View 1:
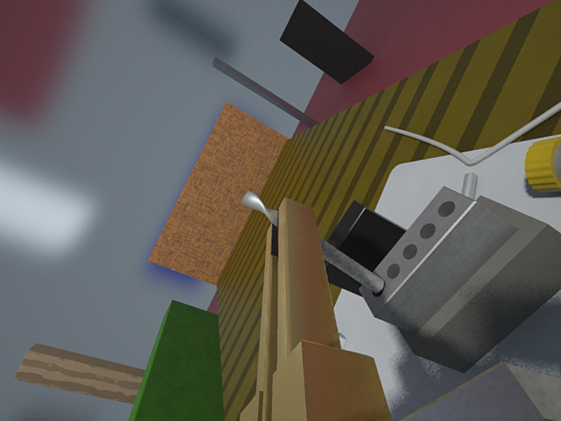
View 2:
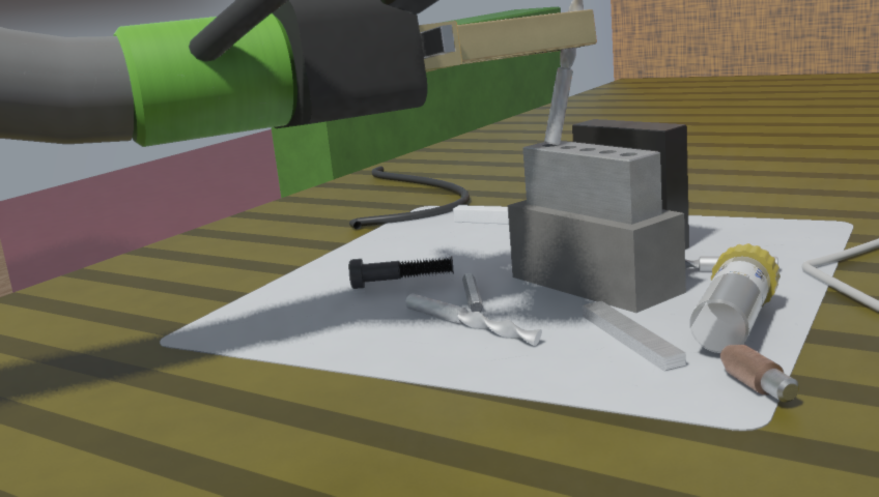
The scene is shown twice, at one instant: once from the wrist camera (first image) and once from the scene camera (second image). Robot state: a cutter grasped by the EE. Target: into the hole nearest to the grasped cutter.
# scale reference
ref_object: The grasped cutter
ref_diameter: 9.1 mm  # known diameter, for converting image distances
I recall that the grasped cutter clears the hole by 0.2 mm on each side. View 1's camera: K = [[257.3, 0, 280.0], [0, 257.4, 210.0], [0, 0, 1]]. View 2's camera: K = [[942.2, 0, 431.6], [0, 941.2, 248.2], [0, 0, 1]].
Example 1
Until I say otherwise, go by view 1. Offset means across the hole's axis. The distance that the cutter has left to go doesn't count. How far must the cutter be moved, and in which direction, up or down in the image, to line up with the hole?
1.9 mm down

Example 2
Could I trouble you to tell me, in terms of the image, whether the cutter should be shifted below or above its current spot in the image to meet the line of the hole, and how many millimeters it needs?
Below, 1.9 mm

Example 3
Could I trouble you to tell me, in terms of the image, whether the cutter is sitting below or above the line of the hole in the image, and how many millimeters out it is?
Above, 1.9 mm

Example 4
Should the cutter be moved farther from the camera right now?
Yes

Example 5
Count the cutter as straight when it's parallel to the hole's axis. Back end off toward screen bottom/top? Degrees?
Toward screen top, 9°

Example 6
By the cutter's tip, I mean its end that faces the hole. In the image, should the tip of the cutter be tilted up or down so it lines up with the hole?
up

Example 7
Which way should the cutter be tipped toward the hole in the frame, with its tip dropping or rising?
rising

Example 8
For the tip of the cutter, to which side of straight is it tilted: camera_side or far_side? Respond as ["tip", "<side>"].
["tip", "camera_side"]

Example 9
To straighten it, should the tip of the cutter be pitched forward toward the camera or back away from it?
The tip should be pitched back away from the camera.

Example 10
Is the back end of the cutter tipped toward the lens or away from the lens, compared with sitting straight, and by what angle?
Away from the lens, 14°
